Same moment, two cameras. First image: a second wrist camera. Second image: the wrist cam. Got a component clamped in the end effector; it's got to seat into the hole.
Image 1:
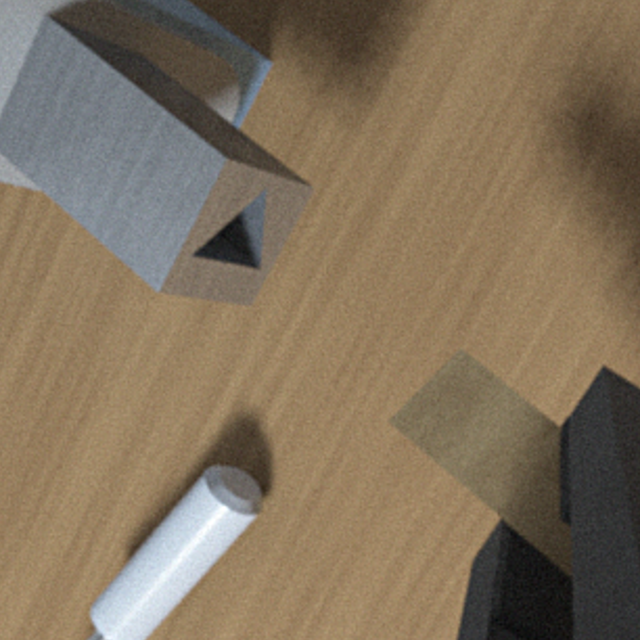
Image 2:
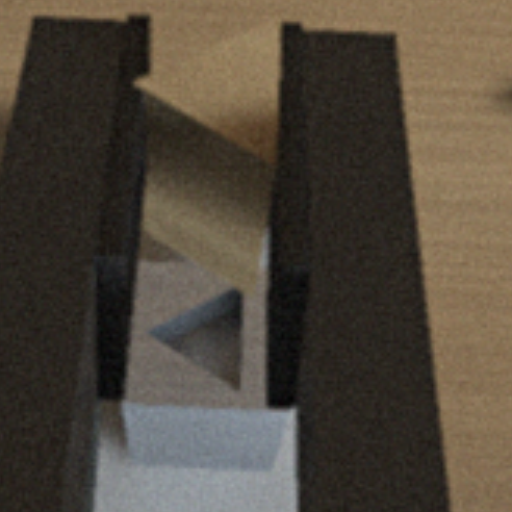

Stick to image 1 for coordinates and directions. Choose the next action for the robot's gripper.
It's lined up and straight, so slide it straight in.
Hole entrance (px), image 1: [240, 238]
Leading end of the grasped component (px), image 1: [430, 396]
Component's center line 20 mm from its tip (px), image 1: [538, 485]
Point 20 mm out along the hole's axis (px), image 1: [331, 313]
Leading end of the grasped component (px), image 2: [218, 233]
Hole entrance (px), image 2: [209, 335]
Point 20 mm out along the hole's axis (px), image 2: [213, 290]
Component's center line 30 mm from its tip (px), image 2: [227, 121]
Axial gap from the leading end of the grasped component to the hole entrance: 40 mm
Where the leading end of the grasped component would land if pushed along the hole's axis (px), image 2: [210, 334]
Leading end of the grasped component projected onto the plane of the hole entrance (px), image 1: [239, 239]
